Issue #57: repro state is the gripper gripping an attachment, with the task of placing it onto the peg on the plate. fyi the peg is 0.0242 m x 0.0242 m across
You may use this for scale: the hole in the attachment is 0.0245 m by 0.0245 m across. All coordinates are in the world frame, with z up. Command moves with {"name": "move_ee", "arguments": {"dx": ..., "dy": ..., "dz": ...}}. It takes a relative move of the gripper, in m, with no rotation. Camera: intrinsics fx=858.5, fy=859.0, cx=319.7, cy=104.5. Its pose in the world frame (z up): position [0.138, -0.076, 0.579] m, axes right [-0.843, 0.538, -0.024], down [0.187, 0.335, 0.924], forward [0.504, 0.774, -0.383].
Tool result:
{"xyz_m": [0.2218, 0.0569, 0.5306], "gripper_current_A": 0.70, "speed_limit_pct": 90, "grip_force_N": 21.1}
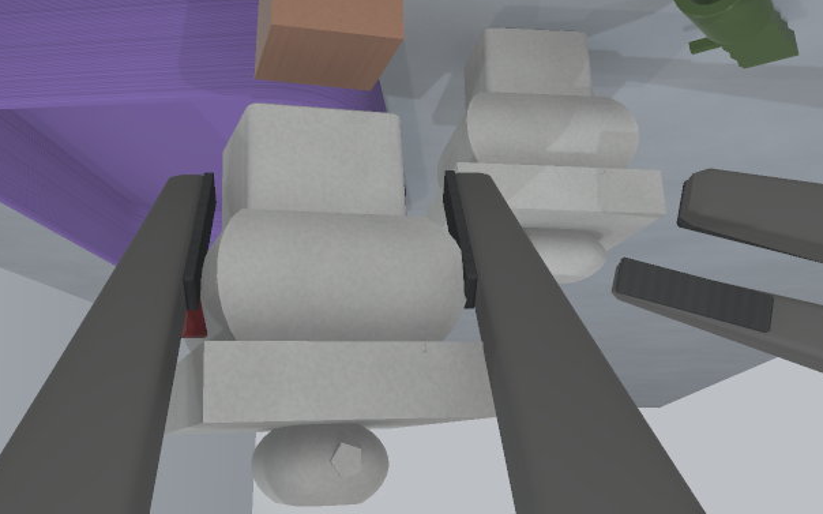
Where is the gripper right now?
[0.2218, 0.0569, 0.5306]
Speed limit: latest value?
90%
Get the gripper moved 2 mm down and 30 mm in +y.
{"name": "move_ee", "arguments": {"dx": 0.0000, "dy": 0.0300, "dz": -0.0020}}
